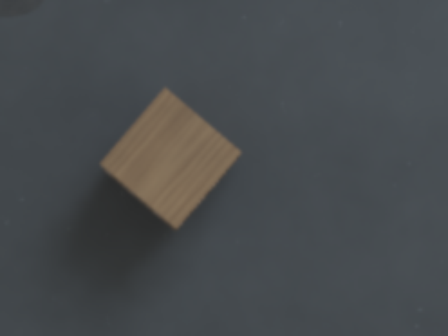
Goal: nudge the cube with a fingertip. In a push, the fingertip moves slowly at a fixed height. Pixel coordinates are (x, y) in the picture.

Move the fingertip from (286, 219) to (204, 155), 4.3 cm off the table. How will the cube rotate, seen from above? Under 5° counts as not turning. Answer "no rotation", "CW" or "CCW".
CCW
